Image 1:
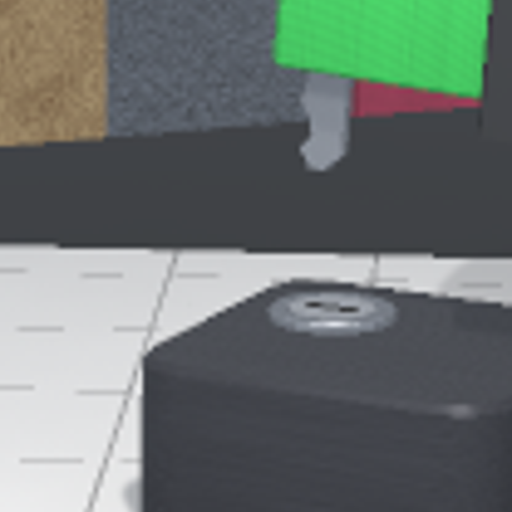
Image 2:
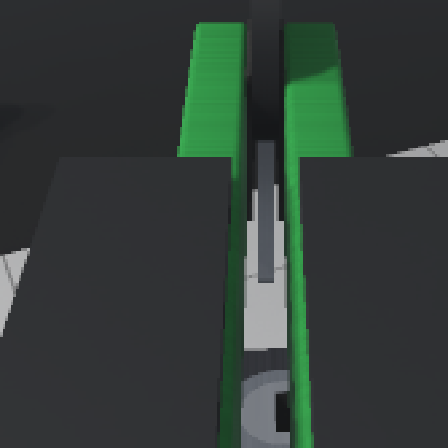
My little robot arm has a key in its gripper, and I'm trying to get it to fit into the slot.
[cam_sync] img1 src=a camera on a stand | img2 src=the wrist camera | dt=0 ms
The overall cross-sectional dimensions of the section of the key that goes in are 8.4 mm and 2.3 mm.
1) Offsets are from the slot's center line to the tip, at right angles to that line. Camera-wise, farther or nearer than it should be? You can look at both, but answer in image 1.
Nearer
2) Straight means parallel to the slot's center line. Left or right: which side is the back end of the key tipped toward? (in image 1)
Right
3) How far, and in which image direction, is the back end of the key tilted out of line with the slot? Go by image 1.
3.9° to the right
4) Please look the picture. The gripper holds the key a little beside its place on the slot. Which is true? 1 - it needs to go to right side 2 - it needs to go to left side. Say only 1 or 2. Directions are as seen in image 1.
1
